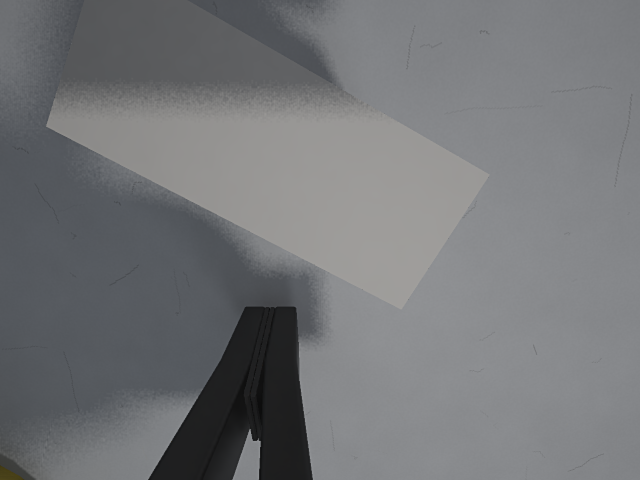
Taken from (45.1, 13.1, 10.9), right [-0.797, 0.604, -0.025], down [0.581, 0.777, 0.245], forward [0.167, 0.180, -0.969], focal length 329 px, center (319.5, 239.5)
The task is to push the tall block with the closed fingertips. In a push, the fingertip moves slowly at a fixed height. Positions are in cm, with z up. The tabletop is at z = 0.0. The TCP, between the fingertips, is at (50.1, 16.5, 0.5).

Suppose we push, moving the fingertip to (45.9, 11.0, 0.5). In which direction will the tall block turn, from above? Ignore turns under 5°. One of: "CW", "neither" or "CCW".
CW

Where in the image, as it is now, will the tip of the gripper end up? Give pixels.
(266, 118)

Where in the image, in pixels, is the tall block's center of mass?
(301, 154)

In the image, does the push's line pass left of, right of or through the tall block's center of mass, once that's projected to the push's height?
Left of it
